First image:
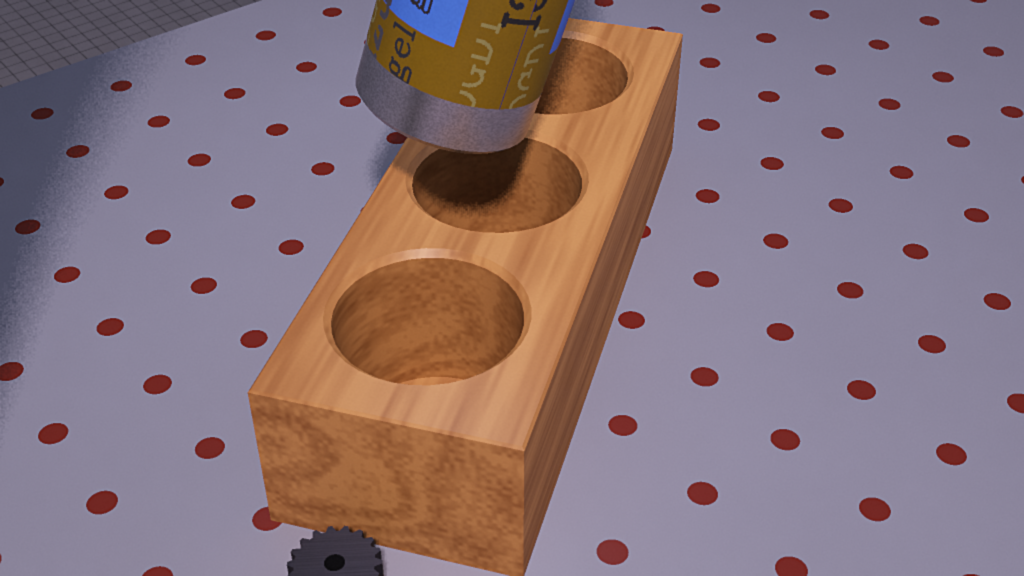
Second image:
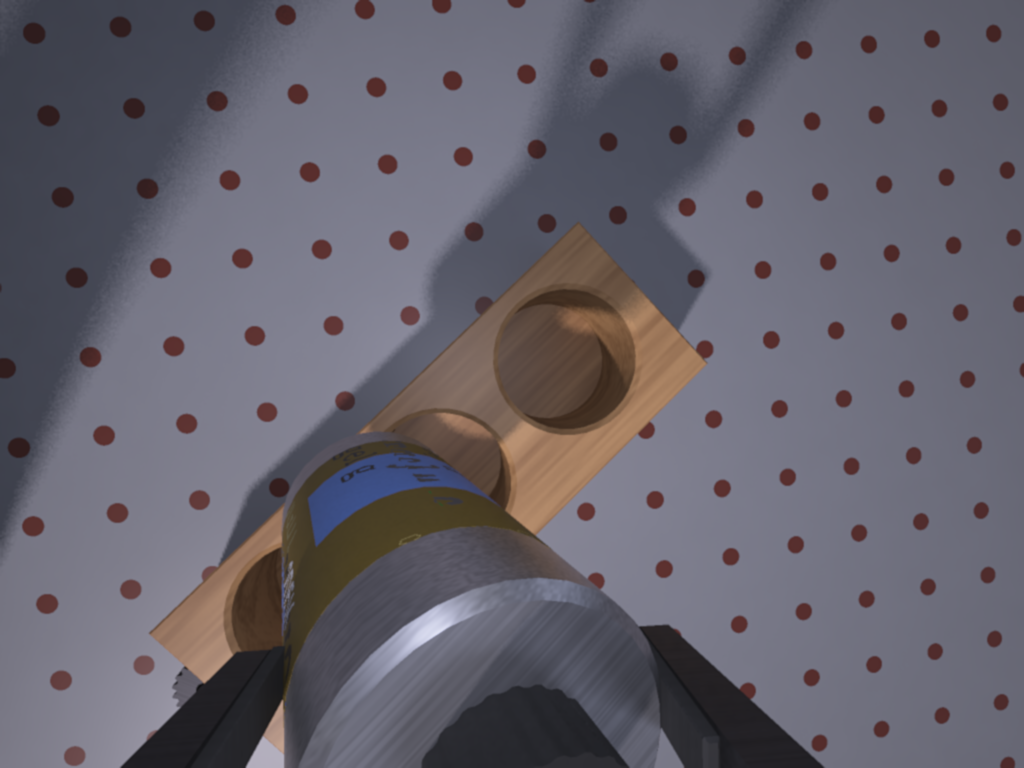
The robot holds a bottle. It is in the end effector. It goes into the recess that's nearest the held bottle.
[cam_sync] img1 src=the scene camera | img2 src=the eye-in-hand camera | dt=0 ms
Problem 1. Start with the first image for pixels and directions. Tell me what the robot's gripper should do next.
Tilt the bottle's tail end 18° to the left and 4° nearer to the camera, pivoting on its leading end. Move the bottle 16.5 mm to the right and 10.2 mm further from the camera. Then slide it straight in.
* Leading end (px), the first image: (441, 108)
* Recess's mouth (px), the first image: (497, 176)
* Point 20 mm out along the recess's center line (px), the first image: (496, 123)
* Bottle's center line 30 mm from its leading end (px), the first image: (469, 16)
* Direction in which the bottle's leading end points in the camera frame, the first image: [-0.30, 0.78, 0.55]
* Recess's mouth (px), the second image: (440, 485)
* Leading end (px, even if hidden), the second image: (373, 513)
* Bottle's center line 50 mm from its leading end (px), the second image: (409, 586)
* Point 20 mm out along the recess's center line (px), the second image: (438, 498)
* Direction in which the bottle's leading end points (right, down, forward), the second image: [-0.40, -0.10, 0.91]
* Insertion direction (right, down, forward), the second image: [-0.10, -0.03, 0.99]
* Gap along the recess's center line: 32.3 mm
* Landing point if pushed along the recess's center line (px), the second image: (387, 490)
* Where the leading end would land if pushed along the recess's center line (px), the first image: (444, 197)
